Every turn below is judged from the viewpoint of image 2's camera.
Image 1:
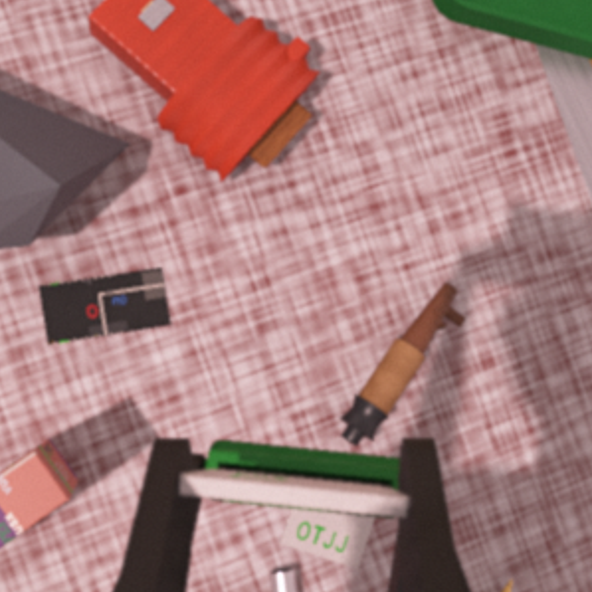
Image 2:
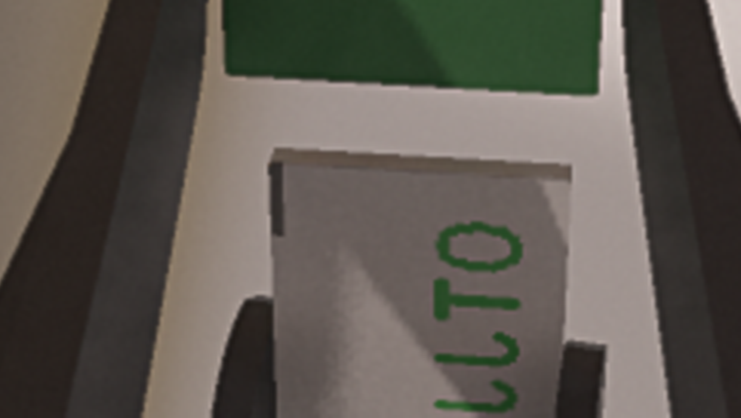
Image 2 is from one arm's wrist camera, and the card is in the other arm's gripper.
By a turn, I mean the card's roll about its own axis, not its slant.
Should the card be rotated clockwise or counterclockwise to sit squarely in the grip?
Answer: clockwise

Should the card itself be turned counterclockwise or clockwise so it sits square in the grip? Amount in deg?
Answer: 6° clockwise

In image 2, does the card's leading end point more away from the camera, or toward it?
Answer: toward
